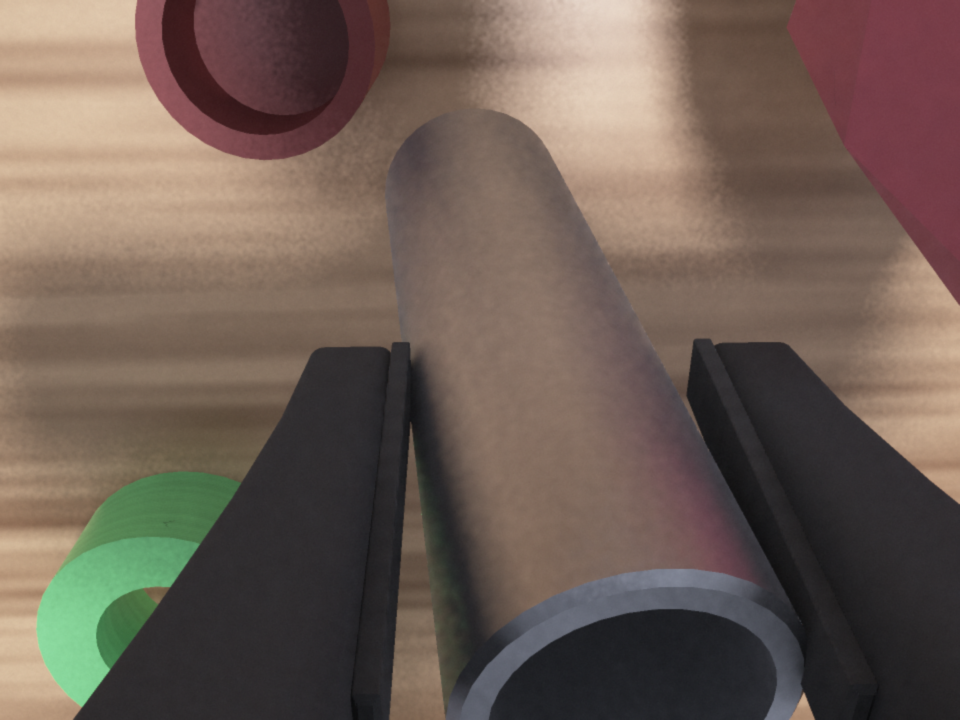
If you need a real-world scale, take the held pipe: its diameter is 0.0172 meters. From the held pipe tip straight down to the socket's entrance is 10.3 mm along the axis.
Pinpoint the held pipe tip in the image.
(471, 193)

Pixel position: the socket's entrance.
(255, 41)

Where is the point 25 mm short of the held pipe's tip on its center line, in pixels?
(511, 320)

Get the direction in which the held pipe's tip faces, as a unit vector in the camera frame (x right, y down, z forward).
[-0.13, -0.54, 0.83]

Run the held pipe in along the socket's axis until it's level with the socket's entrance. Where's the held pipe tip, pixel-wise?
(470, 170)

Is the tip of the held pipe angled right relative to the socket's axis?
No

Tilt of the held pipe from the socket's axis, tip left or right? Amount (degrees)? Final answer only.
6° left

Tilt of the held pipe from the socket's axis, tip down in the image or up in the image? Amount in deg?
9° up

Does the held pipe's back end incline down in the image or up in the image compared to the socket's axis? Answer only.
Down

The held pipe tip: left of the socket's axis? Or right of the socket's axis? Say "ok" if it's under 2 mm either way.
Right

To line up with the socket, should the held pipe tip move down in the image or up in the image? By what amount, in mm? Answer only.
13.5 mm up

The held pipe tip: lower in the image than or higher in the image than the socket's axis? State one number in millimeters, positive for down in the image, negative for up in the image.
13.5
